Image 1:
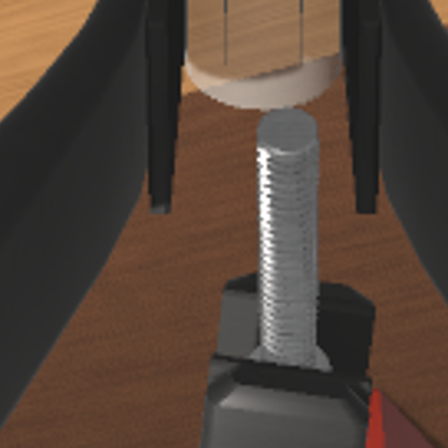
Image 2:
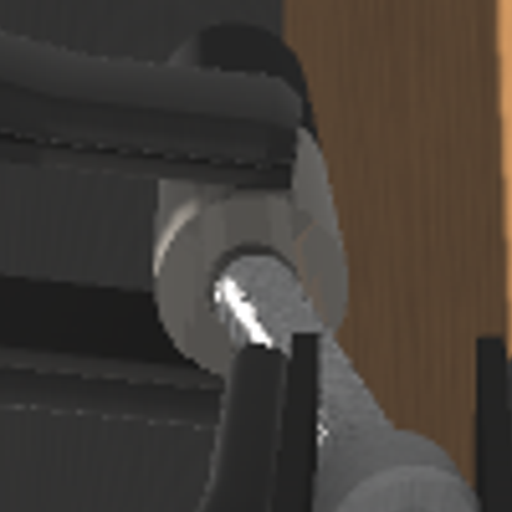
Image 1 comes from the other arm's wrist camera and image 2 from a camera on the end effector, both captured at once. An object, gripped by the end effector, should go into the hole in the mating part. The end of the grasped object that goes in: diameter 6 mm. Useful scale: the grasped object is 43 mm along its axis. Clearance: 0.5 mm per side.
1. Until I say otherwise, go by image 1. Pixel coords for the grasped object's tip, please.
(287, 129)

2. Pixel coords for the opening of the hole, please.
(263, 59)

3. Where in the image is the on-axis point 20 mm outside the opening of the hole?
(263, 231)

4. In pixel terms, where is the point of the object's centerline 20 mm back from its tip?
(288, 268)

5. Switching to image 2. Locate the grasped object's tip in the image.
(254, 292)

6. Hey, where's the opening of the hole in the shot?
(252, 288)

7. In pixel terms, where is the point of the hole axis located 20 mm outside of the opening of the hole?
(262, 385)

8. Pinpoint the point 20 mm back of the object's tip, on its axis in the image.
(316, 394)

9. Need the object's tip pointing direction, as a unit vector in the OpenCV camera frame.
[-0.25, -0.21, 0.94]

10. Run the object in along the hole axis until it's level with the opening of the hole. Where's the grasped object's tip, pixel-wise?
(251, 259)

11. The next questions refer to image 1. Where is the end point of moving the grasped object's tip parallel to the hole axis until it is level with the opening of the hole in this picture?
(288, 61)

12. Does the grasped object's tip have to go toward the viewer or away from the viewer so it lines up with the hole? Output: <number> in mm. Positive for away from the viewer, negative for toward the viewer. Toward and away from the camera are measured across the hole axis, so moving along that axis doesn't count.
0.3

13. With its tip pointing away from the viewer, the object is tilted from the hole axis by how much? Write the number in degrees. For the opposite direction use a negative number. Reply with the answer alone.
-9

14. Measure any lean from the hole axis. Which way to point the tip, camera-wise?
Away from the camera.

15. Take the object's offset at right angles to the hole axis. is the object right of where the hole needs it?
yes

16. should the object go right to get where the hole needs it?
no

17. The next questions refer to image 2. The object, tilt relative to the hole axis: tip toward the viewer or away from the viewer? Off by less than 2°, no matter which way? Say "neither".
neither

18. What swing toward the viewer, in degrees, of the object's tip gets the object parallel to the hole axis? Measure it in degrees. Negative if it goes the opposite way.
-1
